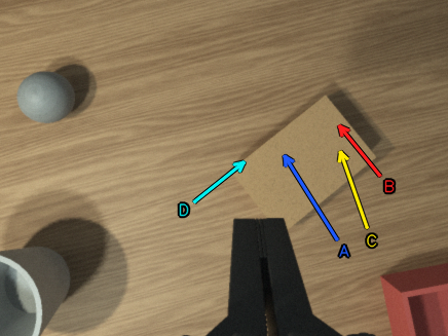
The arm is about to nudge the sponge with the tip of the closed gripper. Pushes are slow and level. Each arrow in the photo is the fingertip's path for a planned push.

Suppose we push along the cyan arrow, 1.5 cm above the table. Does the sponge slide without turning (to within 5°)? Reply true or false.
false
